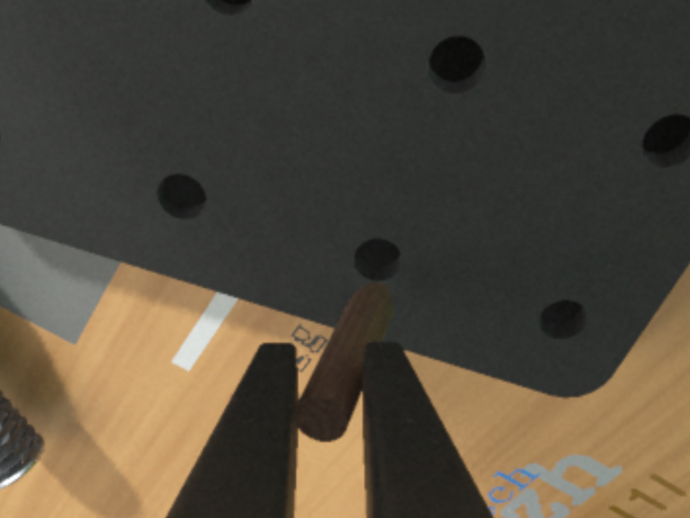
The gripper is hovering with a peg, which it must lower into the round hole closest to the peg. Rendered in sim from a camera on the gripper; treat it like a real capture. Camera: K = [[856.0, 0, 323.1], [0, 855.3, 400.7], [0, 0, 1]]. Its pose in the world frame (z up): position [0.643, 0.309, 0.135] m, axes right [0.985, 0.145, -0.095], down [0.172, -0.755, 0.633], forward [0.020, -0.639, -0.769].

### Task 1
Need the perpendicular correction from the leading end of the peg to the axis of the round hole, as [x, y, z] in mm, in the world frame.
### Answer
[-0.6, 2.2, 0.0]

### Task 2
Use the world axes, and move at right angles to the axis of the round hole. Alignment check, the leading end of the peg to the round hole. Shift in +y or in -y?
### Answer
+y

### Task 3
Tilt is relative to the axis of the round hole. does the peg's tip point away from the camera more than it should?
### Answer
yes

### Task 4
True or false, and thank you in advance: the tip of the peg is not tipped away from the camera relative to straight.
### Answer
False

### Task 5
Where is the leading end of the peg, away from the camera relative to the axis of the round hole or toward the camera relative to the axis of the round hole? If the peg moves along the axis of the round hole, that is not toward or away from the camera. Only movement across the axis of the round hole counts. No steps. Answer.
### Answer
away

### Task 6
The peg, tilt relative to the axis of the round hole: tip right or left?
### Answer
right

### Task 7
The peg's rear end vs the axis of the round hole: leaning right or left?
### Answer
left

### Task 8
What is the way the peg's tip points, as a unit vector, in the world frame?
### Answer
[0.18, -0.04, -0.98]

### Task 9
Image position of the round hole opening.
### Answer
(377, 260)

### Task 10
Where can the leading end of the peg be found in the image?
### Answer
(376, 295)

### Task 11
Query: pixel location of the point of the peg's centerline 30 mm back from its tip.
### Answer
(325, 409)

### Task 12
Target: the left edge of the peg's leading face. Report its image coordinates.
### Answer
(362, 293)

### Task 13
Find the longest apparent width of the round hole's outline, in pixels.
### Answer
48 px

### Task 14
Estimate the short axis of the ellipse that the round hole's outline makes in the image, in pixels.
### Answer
42 px

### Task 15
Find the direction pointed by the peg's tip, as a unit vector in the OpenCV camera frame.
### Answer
[0.26, -0.56, 0.78]

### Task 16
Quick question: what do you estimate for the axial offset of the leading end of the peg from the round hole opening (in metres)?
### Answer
0.0067 m

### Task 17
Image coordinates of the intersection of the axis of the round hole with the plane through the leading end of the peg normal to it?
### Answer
(375, 283)

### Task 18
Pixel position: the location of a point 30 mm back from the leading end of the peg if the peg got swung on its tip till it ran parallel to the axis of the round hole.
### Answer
(365, 425)

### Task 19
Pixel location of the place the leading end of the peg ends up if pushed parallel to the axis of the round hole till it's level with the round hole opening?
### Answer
(378, 272)

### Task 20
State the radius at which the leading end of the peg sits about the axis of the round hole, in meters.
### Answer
0.0022 m
